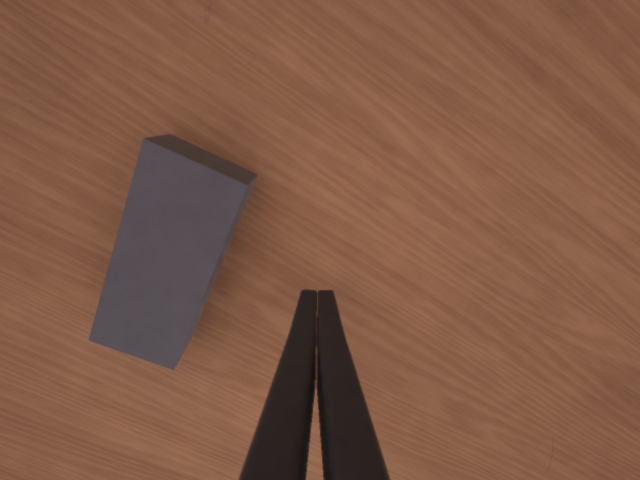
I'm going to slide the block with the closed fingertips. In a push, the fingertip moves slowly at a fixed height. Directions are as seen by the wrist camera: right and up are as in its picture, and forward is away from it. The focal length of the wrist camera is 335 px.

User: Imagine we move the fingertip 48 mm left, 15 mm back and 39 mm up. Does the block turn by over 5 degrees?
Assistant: Yes.

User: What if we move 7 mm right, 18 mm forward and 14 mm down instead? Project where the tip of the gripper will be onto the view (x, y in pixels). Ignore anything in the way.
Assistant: (335, 340)
